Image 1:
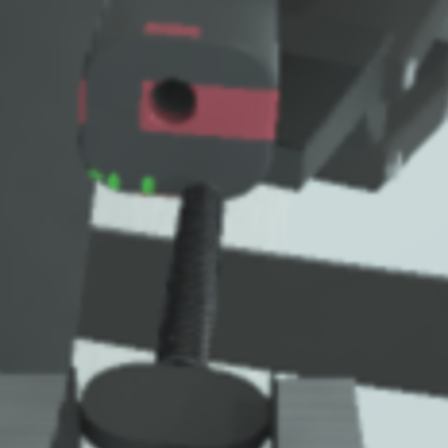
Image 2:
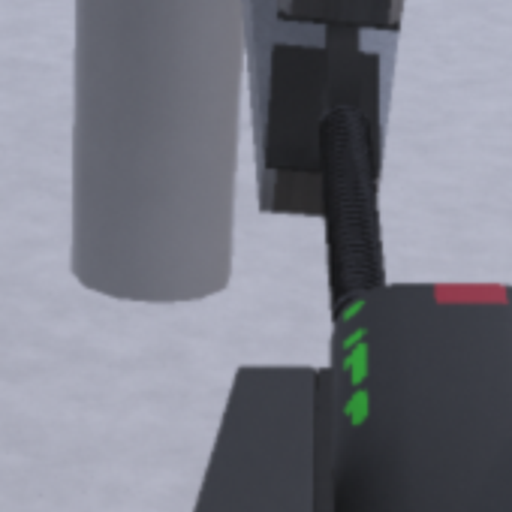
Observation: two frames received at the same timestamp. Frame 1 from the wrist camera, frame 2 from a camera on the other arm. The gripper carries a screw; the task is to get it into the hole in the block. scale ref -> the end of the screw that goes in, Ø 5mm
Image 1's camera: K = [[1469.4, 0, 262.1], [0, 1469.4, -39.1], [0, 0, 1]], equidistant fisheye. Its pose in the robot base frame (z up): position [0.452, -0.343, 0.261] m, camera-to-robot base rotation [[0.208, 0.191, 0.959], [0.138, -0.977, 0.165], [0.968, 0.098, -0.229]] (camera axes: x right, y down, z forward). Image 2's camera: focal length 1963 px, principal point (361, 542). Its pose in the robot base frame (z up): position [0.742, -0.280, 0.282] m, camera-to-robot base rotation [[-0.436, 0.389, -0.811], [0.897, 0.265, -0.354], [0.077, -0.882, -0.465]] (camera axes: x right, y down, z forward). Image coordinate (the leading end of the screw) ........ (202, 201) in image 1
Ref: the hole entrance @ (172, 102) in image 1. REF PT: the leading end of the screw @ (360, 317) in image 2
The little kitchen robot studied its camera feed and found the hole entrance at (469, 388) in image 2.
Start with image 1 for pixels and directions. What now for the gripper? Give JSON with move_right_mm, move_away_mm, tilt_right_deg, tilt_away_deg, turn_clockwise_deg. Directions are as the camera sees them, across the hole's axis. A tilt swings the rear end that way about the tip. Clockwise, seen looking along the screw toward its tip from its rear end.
{"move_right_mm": -4.4, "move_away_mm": -8.9, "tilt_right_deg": 1, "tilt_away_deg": -2, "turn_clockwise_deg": 0}
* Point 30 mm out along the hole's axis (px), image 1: (151, 237)
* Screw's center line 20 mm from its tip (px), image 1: (189, 303)
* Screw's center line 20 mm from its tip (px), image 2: (349, 192)
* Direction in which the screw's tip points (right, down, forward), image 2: [0.05, 0.65, -0.75]
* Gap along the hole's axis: 4 mm
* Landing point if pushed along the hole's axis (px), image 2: (360, 348)
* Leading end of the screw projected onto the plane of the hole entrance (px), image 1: (204, 183)
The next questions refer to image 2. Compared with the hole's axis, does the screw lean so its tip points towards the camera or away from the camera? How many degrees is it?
1° towards
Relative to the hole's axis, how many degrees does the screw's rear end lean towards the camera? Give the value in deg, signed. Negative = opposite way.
-1
